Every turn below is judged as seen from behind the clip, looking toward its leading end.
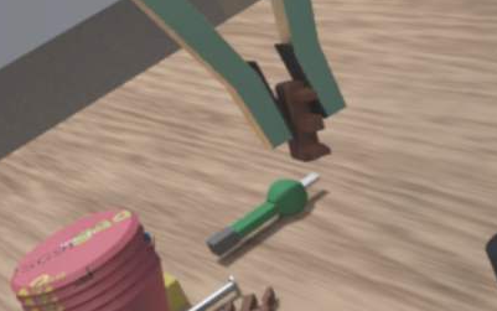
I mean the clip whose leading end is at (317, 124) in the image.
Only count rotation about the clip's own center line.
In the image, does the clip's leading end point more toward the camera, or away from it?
Toward

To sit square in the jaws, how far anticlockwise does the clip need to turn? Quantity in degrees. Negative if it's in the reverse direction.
-15
